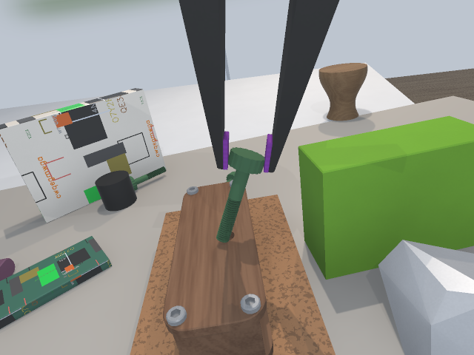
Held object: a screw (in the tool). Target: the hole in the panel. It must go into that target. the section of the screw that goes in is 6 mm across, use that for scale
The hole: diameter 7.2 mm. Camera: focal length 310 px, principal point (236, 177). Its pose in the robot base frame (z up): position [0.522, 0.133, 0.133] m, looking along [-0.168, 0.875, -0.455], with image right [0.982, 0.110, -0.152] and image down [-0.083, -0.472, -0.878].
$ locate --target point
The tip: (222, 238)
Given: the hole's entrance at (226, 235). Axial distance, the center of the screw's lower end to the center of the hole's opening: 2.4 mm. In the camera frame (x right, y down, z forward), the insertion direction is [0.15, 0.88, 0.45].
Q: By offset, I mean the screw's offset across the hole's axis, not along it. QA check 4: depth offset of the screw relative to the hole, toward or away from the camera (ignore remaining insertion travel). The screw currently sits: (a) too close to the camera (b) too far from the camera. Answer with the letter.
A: a
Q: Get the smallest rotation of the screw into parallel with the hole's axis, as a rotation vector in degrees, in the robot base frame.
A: [10, -23, 0]
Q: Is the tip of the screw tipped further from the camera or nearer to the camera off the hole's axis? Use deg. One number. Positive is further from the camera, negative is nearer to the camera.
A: -4
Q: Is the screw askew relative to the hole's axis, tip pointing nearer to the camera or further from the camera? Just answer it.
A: Nearer
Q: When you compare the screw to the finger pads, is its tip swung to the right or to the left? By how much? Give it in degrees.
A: Left, 13 degrees
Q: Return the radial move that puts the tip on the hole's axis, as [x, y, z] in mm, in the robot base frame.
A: [0.7, 4.9, 0.0]
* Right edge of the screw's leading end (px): (228, 239)
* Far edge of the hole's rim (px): (225, 231)
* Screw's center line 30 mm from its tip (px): (241, 176)
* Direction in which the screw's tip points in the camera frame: [-0.27, 0.91, 0.33]
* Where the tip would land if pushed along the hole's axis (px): (223, 243)
